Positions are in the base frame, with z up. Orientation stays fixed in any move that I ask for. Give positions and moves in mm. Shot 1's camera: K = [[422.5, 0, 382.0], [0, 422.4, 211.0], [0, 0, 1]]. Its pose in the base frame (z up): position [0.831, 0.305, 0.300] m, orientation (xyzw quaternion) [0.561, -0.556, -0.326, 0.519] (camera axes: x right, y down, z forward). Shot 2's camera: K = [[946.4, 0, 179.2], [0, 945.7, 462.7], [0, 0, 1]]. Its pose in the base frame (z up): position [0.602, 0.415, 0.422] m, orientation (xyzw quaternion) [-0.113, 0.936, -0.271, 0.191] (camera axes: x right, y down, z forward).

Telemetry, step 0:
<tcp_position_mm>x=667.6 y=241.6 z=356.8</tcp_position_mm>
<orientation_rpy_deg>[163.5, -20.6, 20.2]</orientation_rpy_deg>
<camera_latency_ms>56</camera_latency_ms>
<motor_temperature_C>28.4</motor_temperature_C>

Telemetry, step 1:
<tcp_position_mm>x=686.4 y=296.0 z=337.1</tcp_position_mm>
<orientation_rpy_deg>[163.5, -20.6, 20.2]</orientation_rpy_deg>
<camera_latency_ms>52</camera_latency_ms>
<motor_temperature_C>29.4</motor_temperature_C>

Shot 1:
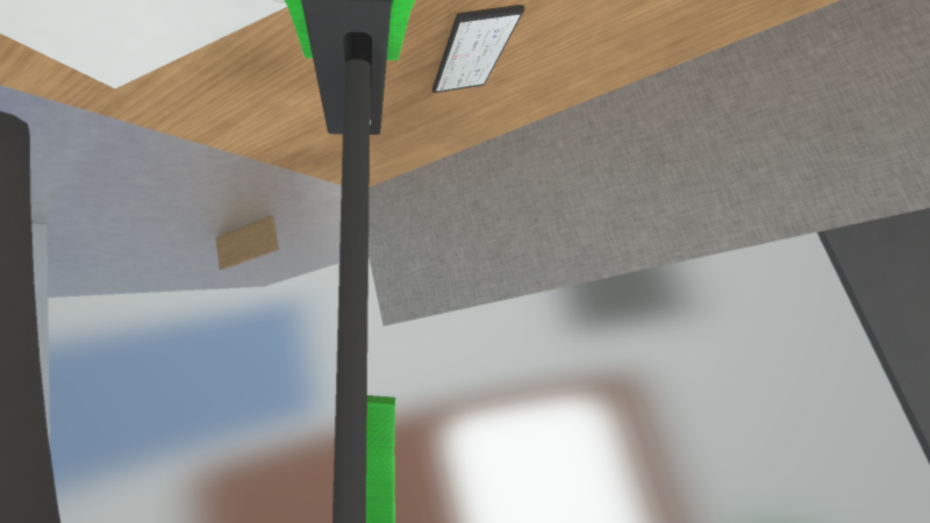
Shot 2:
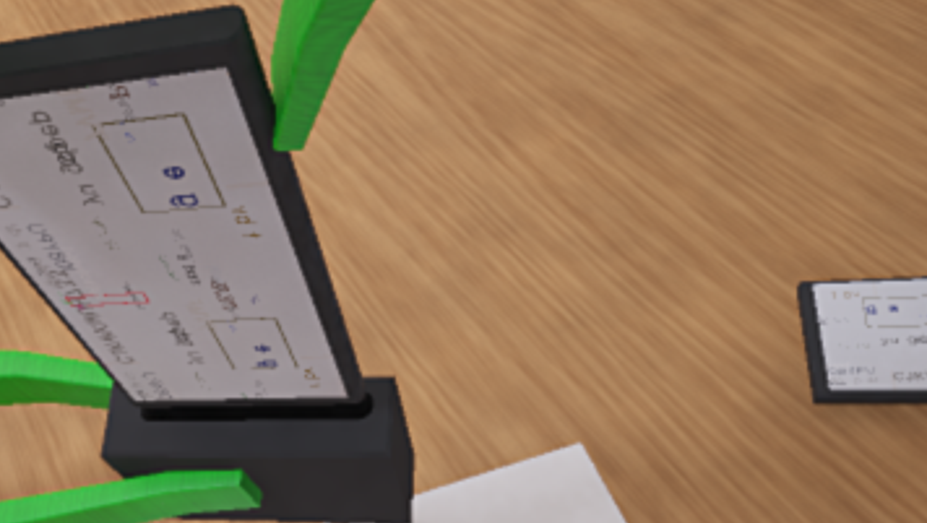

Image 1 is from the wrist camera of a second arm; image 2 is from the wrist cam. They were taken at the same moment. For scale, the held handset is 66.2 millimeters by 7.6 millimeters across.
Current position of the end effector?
x=686.4 y=296.0 z=337.1

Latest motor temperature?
29.4 C

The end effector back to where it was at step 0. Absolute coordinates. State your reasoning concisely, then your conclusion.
Now at x=686.4 y=296.0 z=337.1
Move by x=-18.8 y=-54.4 z=19.7
x: 686.4 - 18.8 = 667.6
y: 296.0 - 54.4 = 241.6
z: 337.1 + 19.7 = 356.8
=> x=667.6 y=241.6 z=356.8

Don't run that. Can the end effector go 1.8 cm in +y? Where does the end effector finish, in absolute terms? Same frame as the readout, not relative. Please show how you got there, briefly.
Now at x=686.4 y=296.0 z=337.1
Move by x=0.0 y=18.0 z=0.0
x: 686.4 + 0.0 = 686.4
y: 296.0 + 18.0 = 314.0
z: 337.1 + 0.0 = 337.1
=> x=686.4 y=314.0 z=337.1
